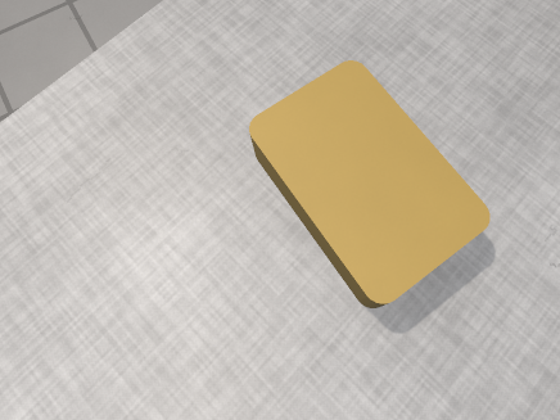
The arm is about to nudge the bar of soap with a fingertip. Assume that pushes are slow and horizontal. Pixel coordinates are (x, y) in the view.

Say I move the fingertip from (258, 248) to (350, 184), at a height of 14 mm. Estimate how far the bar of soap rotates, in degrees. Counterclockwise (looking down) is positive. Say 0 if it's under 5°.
0
